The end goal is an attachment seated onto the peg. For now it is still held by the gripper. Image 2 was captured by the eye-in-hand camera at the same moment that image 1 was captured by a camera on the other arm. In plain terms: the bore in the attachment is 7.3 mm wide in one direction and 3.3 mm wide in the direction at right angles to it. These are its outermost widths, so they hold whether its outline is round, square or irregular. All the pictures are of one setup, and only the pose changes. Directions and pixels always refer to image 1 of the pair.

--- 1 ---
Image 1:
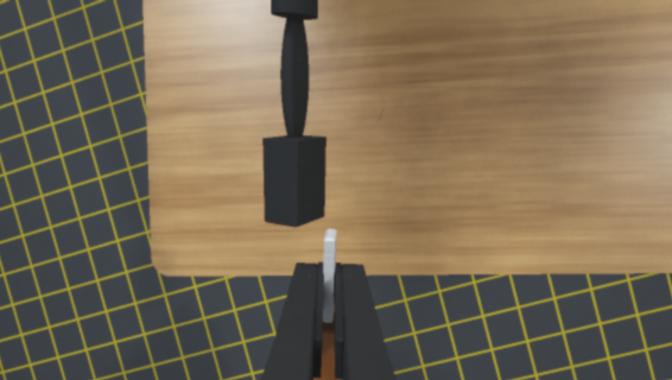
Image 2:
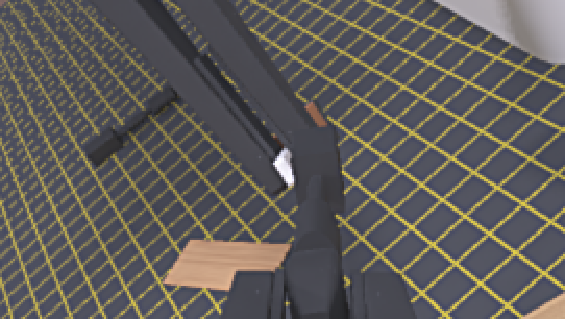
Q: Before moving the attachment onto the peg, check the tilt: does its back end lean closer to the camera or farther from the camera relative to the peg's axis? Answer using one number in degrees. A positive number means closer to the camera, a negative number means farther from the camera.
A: -9
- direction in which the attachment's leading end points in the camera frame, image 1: [-0.01, 0.93, 0.36]

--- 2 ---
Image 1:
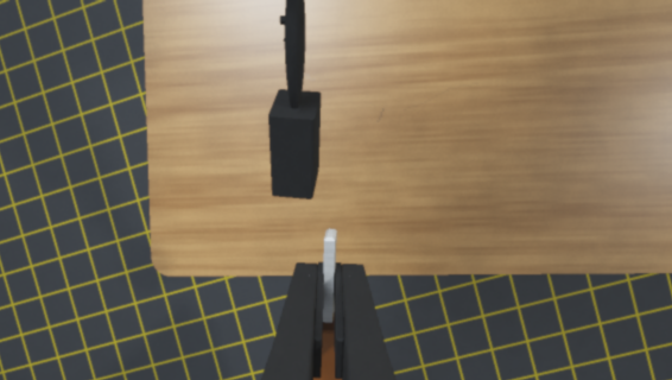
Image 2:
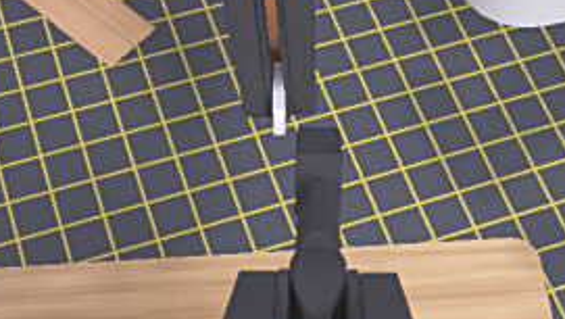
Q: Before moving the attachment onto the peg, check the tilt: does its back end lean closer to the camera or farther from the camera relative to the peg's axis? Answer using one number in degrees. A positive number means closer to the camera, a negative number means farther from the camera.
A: 15
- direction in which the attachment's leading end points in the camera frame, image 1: [-0.02, 0.72, 0.70]

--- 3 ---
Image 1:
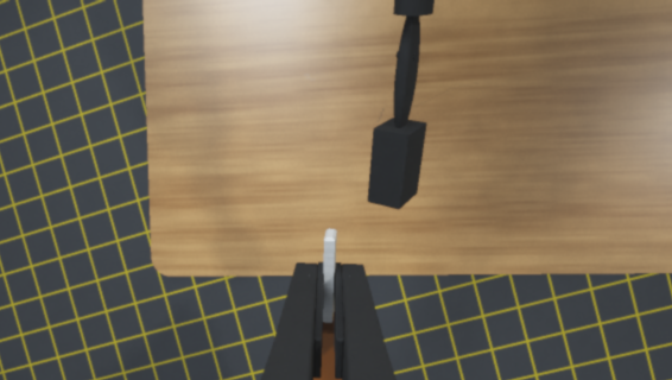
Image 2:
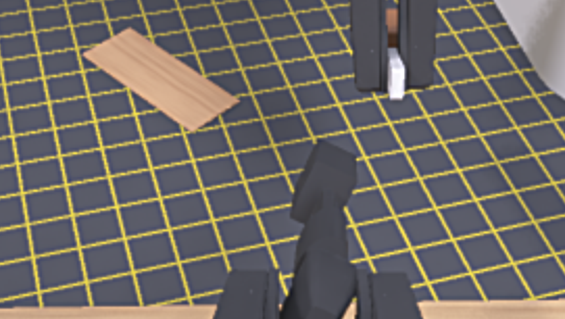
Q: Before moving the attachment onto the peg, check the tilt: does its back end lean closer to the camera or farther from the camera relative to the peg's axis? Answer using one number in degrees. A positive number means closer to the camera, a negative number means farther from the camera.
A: 3
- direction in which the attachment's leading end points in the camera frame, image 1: [-0.02, 0.84, 0.54]

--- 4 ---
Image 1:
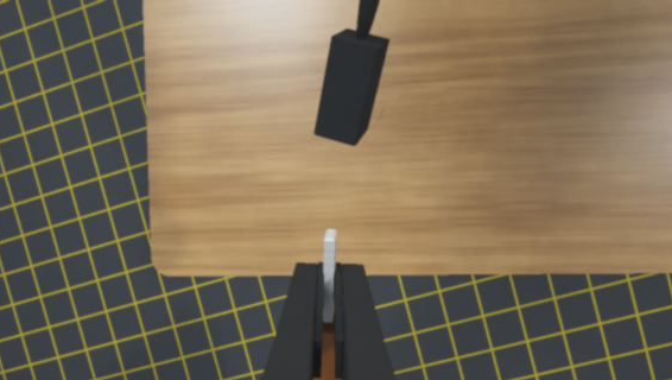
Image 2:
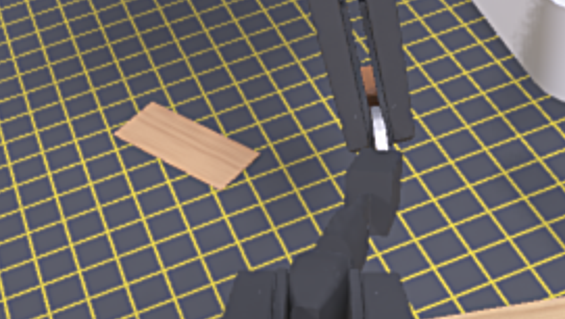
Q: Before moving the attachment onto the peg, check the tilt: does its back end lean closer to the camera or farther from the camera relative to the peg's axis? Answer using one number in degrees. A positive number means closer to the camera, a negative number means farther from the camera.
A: 6
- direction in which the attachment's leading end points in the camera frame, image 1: [-0.18, 0.79, 0.58]

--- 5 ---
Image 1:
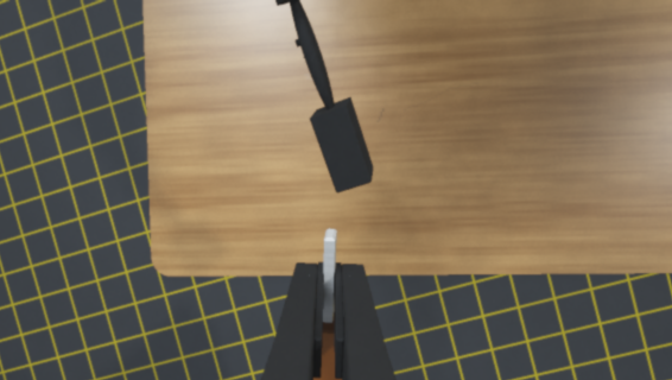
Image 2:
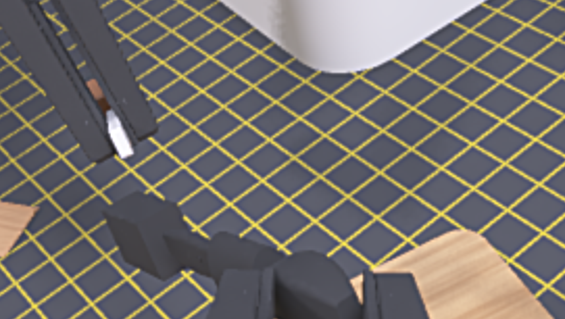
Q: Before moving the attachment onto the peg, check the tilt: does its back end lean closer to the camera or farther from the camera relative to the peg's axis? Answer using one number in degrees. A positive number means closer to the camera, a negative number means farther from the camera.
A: -3
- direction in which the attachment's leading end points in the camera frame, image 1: [0.35, 0.84, 0.41]
